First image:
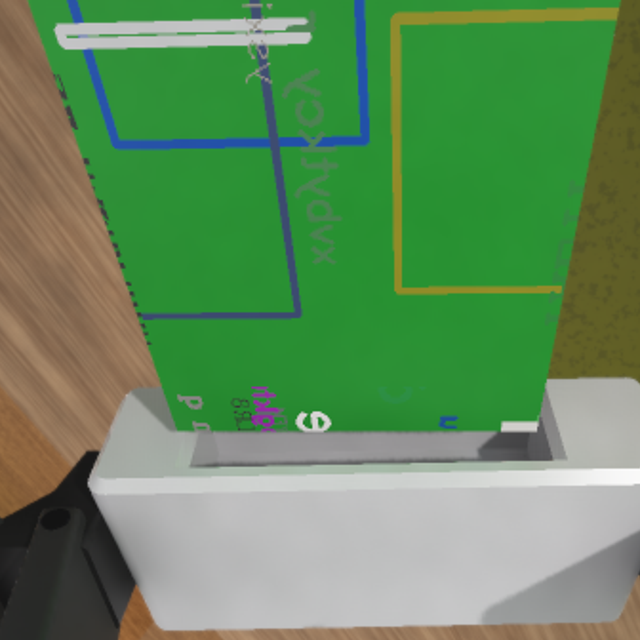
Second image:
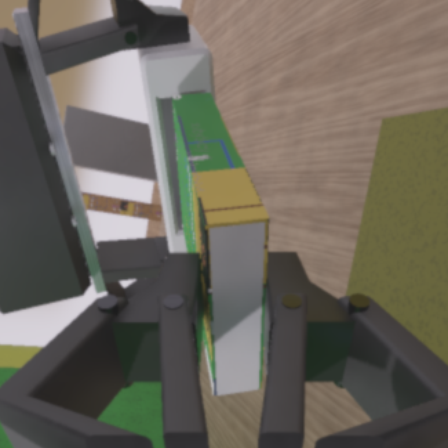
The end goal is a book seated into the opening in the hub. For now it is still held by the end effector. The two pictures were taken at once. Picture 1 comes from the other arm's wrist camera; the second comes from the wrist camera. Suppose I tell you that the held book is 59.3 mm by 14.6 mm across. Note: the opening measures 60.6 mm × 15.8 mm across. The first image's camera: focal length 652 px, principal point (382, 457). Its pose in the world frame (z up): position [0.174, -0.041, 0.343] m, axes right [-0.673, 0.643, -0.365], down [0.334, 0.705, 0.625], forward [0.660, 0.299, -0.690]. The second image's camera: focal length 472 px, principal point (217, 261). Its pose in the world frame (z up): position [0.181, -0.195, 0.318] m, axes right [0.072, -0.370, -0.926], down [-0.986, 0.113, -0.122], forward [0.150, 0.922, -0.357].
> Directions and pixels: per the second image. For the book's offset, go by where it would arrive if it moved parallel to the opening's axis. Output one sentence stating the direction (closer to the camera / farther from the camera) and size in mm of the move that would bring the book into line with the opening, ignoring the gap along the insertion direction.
Move it 1.8 mm farther from the camera.
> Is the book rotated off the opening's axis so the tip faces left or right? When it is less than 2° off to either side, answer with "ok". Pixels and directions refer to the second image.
ok
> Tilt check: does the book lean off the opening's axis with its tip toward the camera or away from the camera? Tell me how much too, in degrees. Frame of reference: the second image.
Away, 0.8°
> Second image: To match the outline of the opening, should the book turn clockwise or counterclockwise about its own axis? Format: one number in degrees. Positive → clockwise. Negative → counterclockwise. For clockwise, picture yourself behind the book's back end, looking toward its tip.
-2.3
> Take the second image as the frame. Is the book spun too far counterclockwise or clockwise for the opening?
Clockwise
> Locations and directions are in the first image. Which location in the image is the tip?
(357, 402)
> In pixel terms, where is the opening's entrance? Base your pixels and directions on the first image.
(370, 424)
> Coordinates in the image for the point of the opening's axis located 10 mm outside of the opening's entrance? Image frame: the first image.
(369, 378)
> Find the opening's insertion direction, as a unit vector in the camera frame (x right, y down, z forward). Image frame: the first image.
[0.02, 0.71, 0.70]
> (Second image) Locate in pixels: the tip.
(195, 167)
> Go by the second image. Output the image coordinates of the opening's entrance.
(189, 169)
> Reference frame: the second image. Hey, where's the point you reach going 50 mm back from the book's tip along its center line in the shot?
(213, 232)
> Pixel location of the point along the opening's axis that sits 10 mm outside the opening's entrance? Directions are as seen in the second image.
(192, 180)
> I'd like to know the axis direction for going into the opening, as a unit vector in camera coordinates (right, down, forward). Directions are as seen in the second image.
[-0.17, -0.59, 0.79]
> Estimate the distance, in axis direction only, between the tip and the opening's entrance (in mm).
2.9 mm
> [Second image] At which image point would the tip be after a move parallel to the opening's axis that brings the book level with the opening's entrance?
(194, 164)
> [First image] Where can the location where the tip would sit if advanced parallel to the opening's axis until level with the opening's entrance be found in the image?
(358, 415)
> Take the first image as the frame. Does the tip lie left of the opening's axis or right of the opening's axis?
Left
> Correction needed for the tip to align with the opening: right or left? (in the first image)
Right
